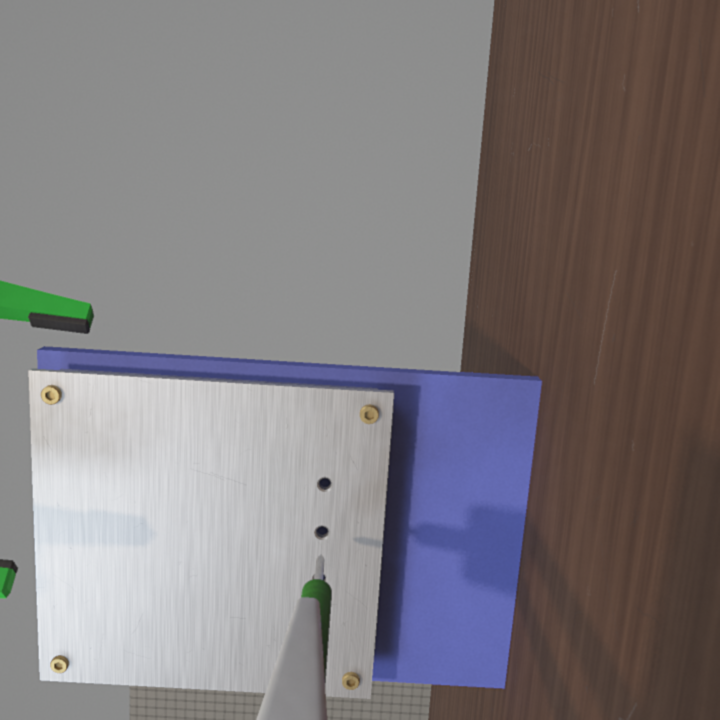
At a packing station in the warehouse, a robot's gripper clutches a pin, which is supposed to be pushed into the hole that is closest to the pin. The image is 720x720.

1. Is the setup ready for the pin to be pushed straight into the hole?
Yes. It's lined up and straight, so slide it straight in.
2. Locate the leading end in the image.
(321, 554)
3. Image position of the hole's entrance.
(322, 532)
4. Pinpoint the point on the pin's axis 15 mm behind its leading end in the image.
(317, 587)
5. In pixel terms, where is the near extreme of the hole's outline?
(322, 526)
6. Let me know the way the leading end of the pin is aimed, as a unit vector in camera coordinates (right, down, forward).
[0.00, -0.22, 0.97]
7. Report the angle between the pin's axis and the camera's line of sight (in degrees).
27 deg
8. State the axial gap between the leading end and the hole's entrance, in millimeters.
11.2 mm
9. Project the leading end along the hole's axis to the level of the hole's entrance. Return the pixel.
(323, 532)
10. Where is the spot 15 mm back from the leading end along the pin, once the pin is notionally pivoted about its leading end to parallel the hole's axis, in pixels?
(317, 587)
